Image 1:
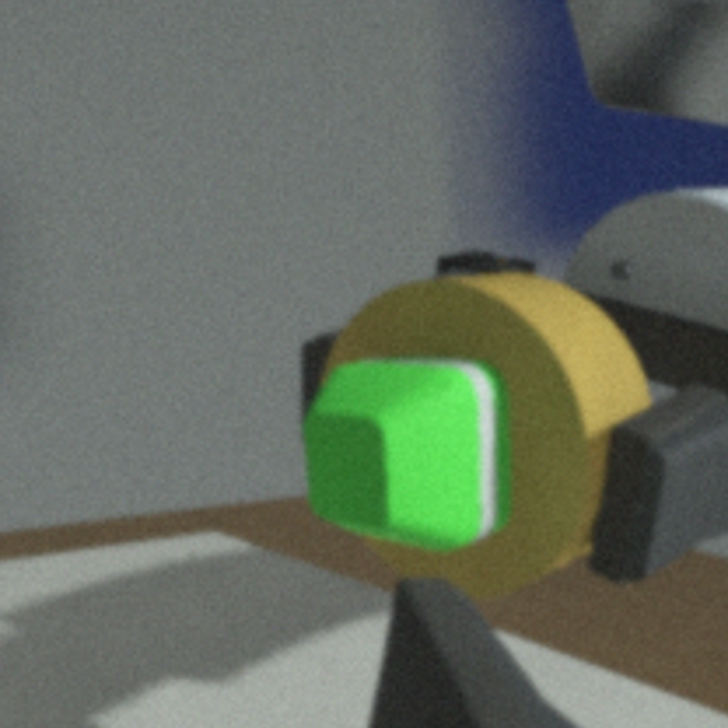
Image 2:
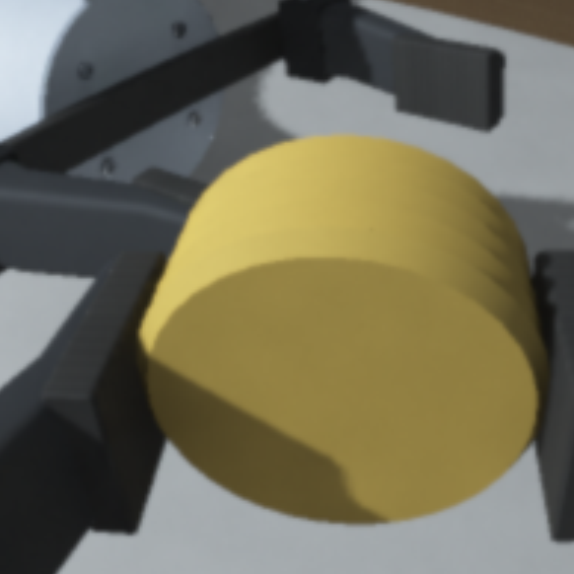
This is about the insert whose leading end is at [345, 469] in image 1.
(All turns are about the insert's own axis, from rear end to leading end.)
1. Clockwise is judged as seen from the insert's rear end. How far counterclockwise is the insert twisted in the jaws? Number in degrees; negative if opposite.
-11
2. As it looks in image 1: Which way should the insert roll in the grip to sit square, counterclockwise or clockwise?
Clockwise
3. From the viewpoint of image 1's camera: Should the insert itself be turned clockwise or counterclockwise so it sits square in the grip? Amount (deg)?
11 degrees clockwise
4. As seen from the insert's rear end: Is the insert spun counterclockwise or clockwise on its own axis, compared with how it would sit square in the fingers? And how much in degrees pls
11 degrees clockwise
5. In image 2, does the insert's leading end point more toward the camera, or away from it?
Away
